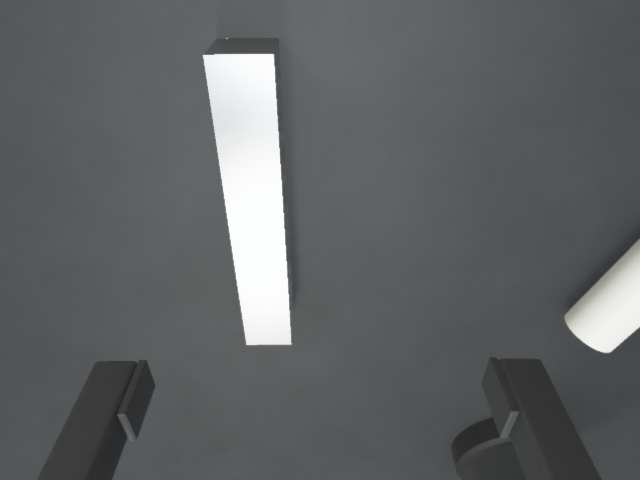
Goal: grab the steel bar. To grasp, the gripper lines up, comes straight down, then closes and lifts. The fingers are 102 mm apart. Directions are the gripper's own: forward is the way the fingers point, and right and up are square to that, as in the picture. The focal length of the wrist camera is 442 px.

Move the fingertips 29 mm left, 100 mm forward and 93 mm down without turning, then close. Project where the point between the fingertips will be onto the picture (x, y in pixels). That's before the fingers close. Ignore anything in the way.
(271, 333)

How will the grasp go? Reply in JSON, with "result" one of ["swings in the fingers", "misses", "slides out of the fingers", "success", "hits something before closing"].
{"result": "swings in the fingers"}
